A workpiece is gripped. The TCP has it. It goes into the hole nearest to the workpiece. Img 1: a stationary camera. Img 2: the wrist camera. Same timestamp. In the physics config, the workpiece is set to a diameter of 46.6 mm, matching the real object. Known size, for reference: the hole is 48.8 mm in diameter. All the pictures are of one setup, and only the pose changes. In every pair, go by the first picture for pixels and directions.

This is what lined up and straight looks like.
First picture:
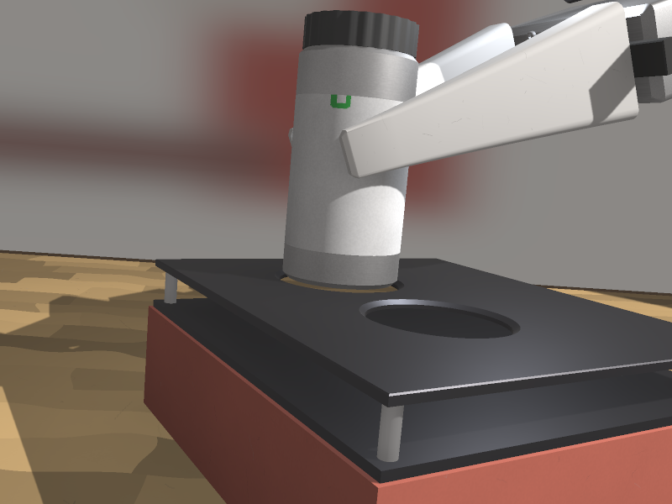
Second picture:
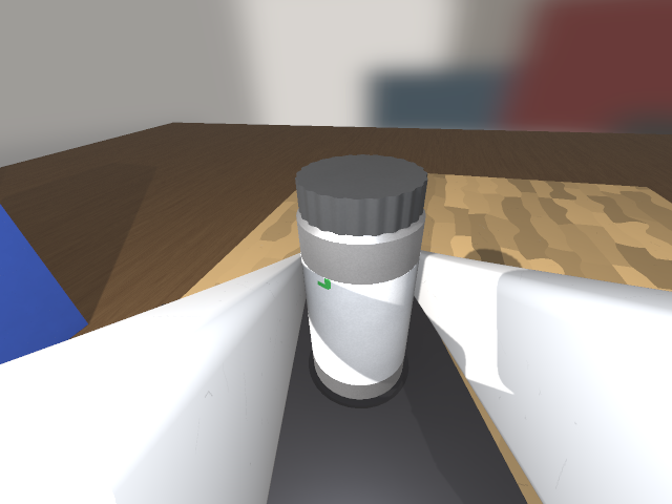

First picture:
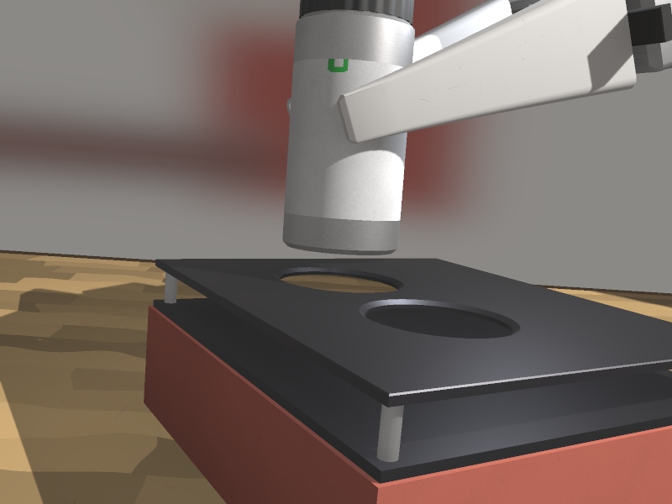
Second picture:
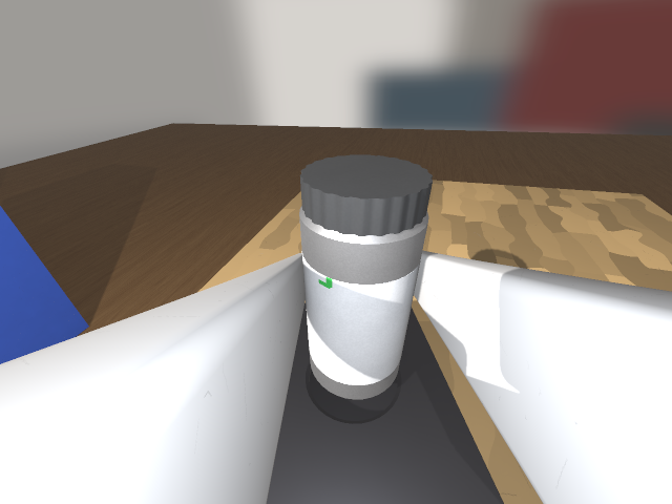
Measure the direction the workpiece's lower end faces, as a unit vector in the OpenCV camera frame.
[-0.07, 0.99, 0.11]

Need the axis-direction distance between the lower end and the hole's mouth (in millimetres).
12

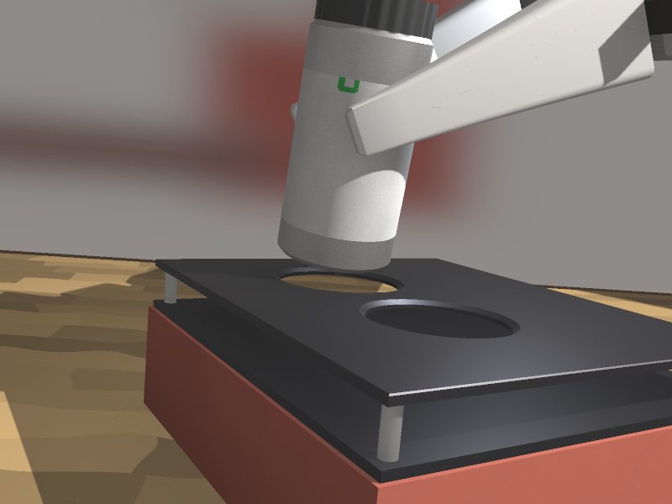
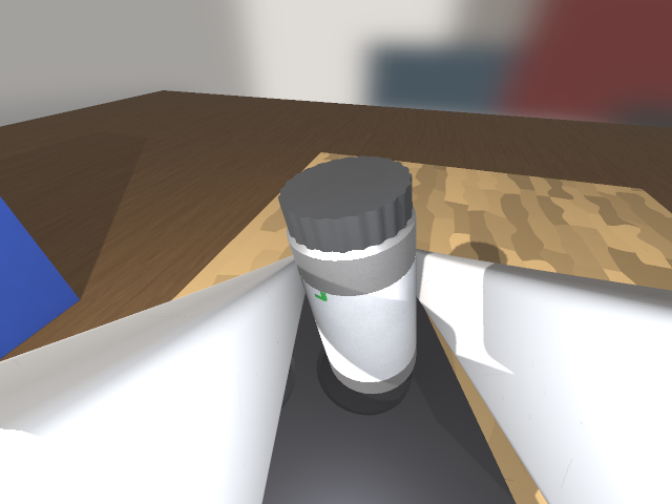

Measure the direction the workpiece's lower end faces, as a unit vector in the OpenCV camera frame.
[-0.17, 0.94, 0.29]

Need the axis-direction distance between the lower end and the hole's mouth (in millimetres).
10

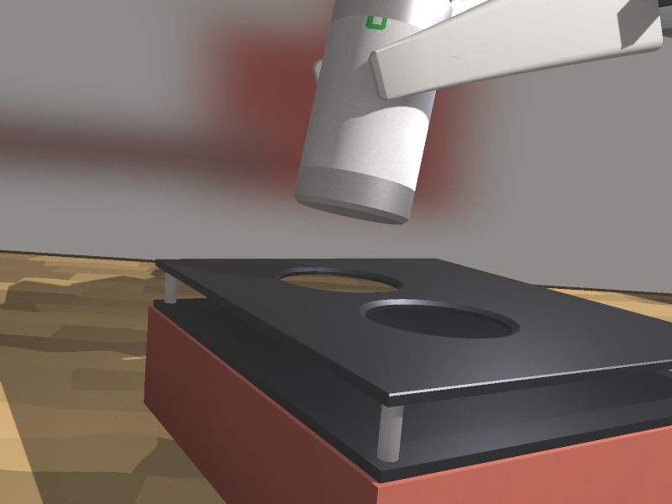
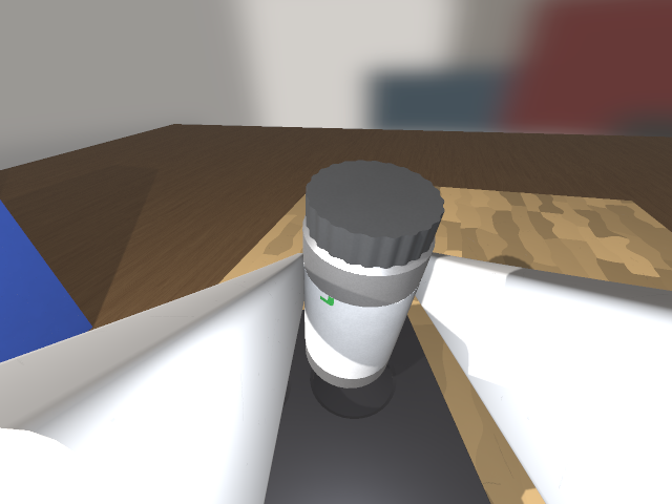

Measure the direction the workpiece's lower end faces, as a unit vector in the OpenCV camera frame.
[-0.21, 0.98, -0.02]

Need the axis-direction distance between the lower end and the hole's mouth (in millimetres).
27
